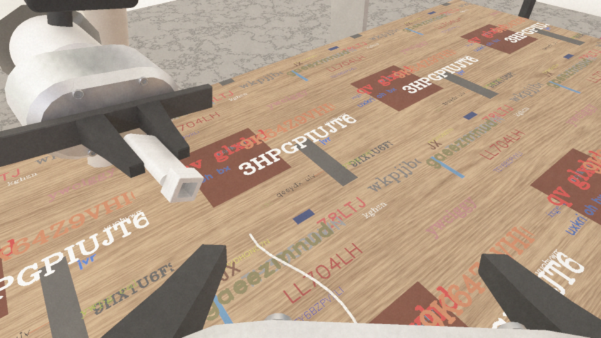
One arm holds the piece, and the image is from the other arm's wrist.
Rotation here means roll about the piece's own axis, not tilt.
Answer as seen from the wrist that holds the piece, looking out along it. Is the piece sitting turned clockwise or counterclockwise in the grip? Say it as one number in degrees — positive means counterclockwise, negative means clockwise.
25

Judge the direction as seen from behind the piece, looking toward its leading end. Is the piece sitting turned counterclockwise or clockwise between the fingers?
counterclockwise

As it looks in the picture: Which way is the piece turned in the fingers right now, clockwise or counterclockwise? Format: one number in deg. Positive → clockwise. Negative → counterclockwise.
25

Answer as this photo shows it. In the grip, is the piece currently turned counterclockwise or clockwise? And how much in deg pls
25° clockwise
